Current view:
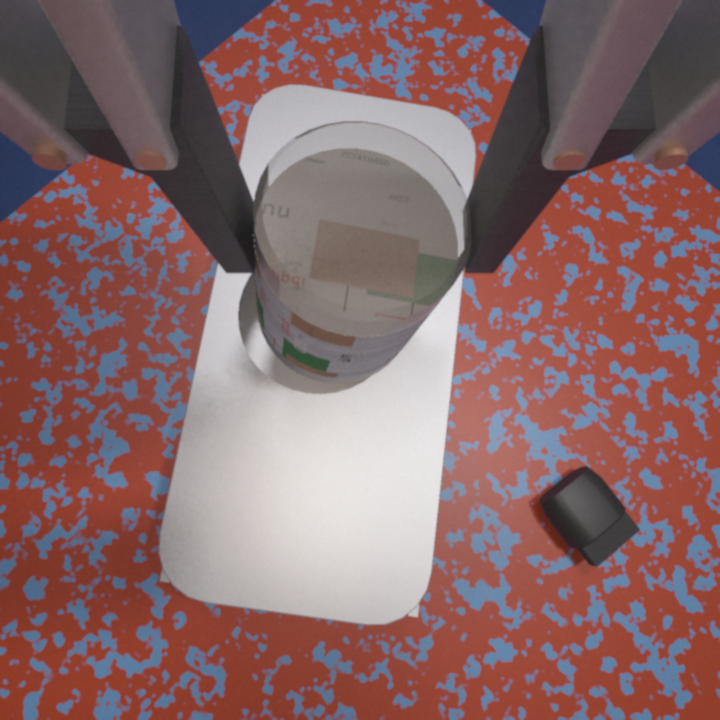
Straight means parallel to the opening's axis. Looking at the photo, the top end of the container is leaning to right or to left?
right

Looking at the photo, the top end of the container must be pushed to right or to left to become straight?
left

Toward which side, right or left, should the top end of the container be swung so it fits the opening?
left

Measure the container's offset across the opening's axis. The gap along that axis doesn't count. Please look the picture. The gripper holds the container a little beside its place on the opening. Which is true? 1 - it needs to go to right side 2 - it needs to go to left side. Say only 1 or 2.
2

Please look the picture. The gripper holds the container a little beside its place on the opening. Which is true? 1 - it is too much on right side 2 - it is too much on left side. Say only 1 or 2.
1

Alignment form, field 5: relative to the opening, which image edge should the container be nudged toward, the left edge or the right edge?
Left edge

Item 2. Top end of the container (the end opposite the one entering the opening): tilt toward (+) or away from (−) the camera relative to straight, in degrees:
-2.5°

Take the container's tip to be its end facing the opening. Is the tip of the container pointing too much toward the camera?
Yes
